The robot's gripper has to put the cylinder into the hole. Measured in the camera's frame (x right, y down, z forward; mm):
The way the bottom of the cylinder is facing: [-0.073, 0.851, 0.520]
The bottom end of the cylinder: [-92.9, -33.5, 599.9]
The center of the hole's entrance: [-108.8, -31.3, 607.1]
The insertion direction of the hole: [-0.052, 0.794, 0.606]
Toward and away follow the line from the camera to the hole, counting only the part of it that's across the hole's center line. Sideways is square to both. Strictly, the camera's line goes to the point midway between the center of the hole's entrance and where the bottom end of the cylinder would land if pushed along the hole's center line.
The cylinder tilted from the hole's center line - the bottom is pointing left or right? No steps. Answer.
Left

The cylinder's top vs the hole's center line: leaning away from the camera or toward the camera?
Away

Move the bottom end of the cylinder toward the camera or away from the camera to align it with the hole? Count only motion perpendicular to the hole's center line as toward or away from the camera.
Away

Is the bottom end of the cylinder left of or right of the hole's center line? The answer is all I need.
Right
